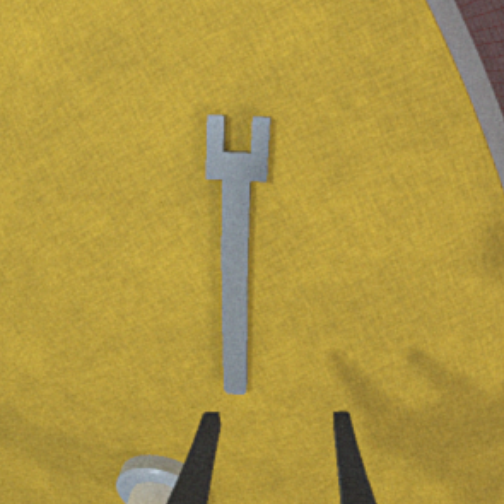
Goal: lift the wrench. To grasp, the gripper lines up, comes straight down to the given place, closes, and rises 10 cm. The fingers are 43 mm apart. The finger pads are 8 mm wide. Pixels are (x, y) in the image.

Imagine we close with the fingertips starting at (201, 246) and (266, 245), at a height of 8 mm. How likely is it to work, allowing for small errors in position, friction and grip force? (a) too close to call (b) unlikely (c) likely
a
